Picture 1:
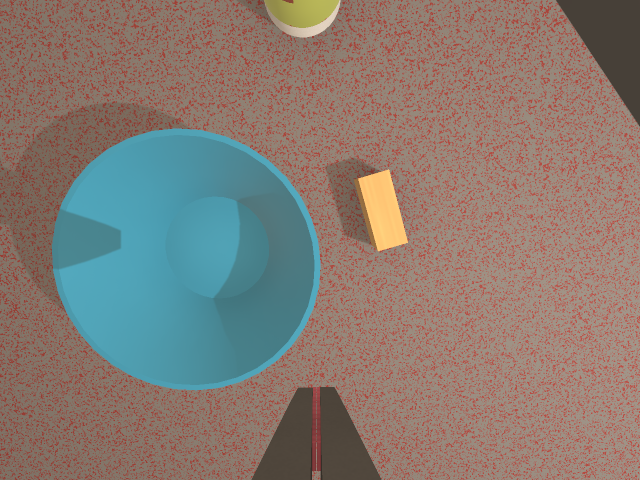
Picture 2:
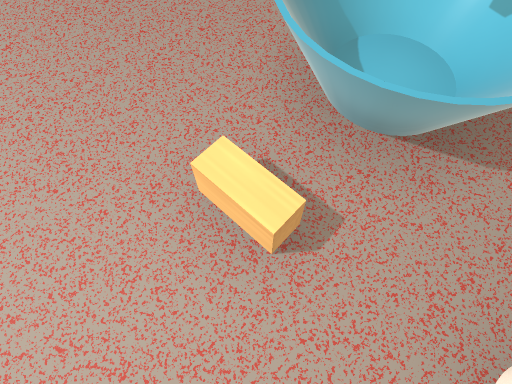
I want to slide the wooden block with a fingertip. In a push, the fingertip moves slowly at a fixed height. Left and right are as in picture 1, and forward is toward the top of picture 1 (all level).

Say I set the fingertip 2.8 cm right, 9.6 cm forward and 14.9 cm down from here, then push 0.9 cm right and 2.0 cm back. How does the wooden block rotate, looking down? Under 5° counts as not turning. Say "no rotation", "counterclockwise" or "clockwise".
no rotation
